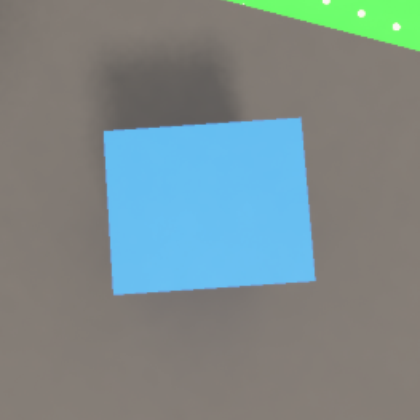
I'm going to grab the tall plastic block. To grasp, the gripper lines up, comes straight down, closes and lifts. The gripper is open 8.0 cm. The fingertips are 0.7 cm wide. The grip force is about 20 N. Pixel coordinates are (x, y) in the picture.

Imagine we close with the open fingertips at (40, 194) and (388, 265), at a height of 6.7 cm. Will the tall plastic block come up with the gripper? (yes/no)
yes
